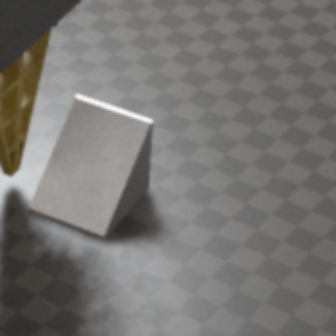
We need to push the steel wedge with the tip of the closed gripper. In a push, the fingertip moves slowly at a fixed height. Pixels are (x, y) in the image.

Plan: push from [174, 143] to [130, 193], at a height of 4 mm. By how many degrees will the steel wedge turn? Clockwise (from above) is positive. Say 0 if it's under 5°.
46
